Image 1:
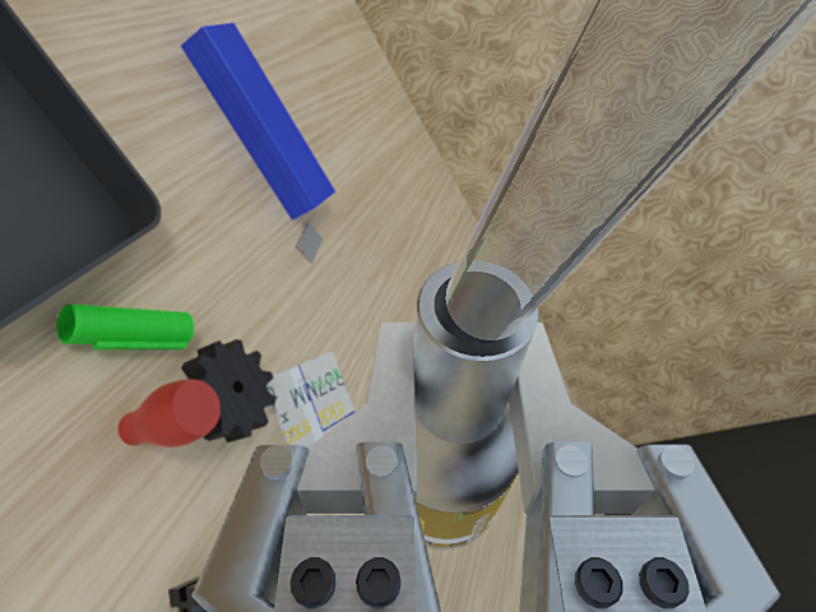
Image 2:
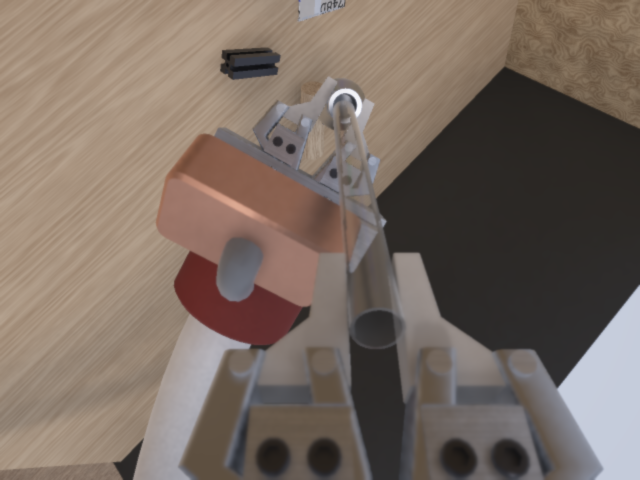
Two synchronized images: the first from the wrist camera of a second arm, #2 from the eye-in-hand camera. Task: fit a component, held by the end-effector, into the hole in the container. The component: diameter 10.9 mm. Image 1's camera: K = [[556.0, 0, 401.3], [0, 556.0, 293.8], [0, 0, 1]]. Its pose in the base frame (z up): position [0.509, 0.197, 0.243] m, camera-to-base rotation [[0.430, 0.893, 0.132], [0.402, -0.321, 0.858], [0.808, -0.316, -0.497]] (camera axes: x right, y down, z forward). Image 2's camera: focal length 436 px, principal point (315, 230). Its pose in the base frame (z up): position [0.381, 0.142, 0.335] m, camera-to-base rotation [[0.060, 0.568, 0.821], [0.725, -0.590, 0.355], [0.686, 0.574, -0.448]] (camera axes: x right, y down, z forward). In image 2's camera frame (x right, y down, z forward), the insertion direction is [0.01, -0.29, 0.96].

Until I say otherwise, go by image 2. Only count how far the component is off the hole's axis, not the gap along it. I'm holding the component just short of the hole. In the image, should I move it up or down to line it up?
up
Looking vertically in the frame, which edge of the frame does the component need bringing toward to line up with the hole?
The top edge
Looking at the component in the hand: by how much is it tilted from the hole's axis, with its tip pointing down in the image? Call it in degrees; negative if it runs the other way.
-14
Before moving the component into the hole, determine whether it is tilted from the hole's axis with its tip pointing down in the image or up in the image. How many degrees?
up, 14°
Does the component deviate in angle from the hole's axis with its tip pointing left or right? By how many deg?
0°
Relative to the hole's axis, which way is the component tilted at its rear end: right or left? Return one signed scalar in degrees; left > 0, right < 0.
0
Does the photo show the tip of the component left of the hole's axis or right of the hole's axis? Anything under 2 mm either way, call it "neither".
neither
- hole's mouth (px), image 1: (477, 305)
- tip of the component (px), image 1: (487, 300)
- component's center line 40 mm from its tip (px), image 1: (647, 68)
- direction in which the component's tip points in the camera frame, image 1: [-0.12, 0.38, 0.92]
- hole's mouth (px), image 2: (345, 105)
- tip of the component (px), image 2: (343, 111)
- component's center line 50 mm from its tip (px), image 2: (349, 147)
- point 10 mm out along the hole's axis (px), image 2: (346, 106)
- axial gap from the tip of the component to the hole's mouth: 5.2 mm
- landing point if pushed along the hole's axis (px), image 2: (343, 111)
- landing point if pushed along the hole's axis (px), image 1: (482, 322)
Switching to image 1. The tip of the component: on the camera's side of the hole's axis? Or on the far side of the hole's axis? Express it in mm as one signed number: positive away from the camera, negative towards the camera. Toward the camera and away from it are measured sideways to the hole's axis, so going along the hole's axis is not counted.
-2.5
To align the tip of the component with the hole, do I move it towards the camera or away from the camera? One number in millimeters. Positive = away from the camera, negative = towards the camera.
2.5
